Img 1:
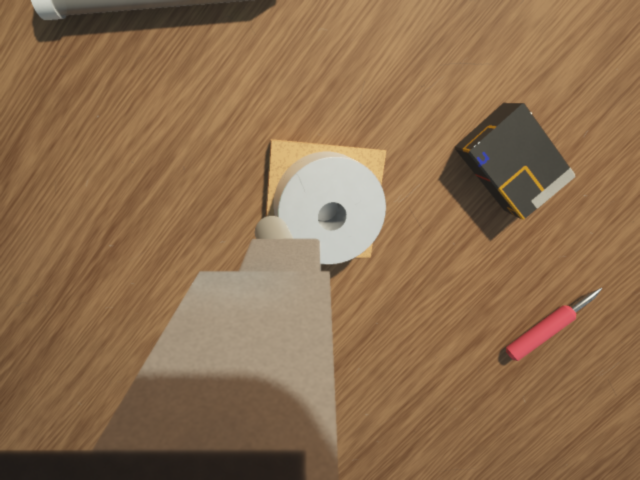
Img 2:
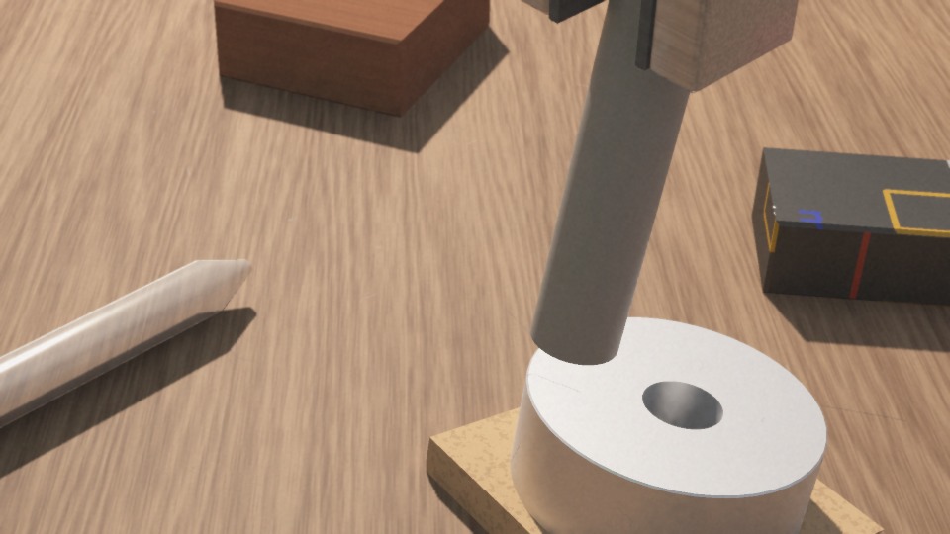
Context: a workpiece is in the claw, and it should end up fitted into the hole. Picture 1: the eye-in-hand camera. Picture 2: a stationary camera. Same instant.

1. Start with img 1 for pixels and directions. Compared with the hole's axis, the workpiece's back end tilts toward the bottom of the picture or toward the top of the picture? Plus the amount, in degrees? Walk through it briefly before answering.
Tip at (271, 231)
10 mm back along its center line: (274, 240)
If it were straight, that would be at (274, 239)
The difference has a component of 0.7 px toward the bottom of the picture
At about 2.39 px/mm, that's 0.7 / 2.39 = 0.3 mm
Its back end leans asin(0.3 / 10) = 2° that way, so its tip points toward the top of the picture
Answer: 2° down
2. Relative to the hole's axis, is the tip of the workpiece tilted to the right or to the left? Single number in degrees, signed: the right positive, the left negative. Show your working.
Tip at (271, 231)
10 mm back along its center line: (274, 240)
If it were straight, that would be at (274, 239)
The difference has a component of 0.5 px to the right
At about 2.53 px/mm, that's 0.5 / 2.53 = 0.2 mm
Its back end leans asin(0.2 / 10) = 1° that way, so its tip points to the left
Answer: -1
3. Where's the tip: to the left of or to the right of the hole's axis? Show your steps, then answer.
Tip at (271, 231), hole at (332, 216)
Gap along the axis ≈ 23.5 mm
Pushed straight in, it lands at (265, 216)
Its miss has a component of 66.5 px to the left
Scale that way ≈ 2.08 px/mm
Offset = 66.5 / 2.08 = 32.0 mm
Answer: left
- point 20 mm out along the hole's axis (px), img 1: (343, 228)
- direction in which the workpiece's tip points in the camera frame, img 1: [-0.23, -0.35, 0.91]
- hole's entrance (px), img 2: (682, 404)
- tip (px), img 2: (574, 339)
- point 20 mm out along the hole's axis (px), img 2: (708, 308)
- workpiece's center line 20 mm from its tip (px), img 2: (603, 226)
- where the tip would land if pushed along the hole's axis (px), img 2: (548, 460)
